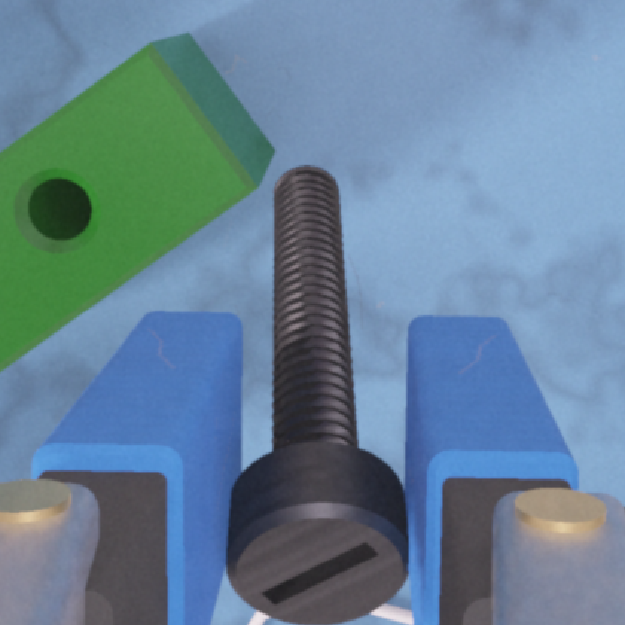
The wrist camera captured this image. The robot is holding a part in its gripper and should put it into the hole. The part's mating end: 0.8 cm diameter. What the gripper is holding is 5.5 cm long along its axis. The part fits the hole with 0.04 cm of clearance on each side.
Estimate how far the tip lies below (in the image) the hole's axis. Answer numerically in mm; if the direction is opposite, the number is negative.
-6.2

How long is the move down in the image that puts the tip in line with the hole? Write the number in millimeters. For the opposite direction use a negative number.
6.2

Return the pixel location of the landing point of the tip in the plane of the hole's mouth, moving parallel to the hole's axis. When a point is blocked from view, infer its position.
(311, 166)

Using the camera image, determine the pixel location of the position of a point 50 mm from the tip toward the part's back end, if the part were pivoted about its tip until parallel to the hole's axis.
(284, 297)

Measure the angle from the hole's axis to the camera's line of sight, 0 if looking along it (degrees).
17°

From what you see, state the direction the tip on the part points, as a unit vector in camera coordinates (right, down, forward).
[-0.05, -0.57, 0.82]

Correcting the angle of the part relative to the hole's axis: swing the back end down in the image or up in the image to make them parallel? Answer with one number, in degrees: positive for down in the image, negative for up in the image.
-25

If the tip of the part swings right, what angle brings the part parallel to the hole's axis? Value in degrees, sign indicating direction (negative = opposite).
3

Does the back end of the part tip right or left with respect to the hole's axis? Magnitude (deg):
Right, 3°

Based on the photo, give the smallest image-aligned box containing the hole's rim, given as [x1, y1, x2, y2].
[25, 179, 89, 242]

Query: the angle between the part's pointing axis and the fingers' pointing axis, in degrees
27°

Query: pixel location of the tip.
(306, 191)

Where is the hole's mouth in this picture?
(57, 211)

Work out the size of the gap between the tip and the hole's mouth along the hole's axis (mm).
20.3 mm

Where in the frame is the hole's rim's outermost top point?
(56, 179)

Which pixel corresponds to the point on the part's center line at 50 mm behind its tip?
(317, 525)
